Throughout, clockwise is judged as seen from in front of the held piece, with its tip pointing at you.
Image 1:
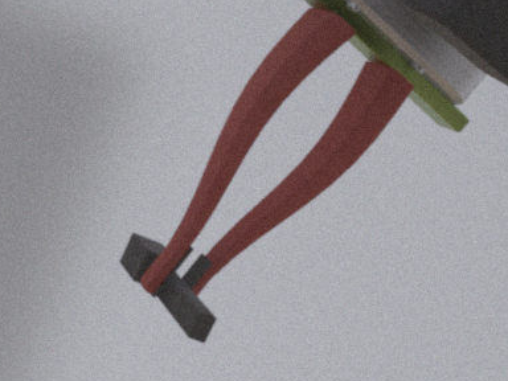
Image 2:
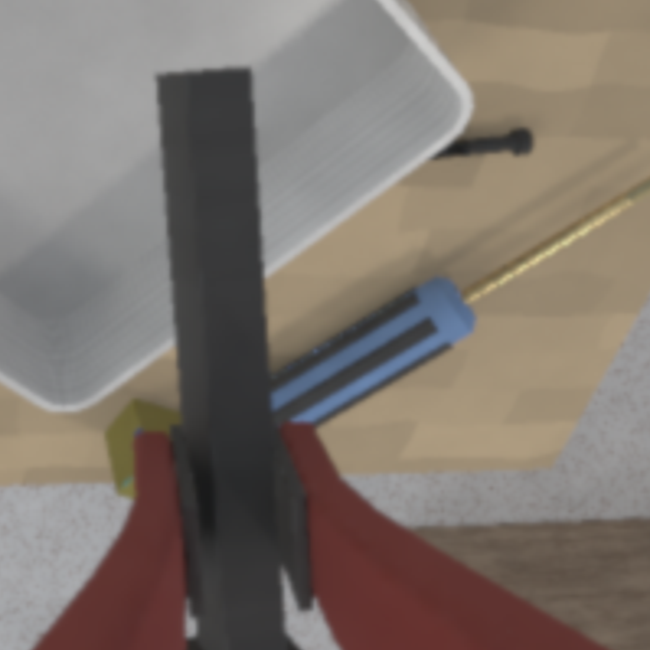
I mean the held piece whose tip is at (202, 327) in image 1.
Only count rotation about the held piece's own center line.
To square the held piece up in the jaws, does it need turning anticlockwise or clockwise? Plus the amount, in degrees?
14° clockwise
